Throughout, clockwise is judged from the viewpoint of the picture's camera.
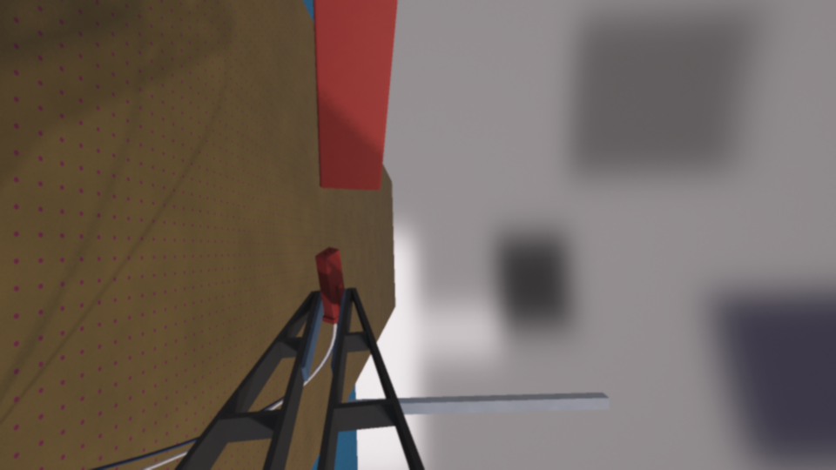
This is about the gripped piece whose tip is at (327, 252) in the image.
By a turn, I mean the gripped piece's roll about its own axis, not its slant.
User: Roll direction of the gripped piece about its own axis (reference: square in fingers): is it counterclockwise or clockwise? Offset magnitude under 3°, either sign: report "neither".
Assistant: clockwise
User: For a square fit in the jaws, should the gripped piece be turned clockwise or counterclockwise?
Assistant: counterclockwise
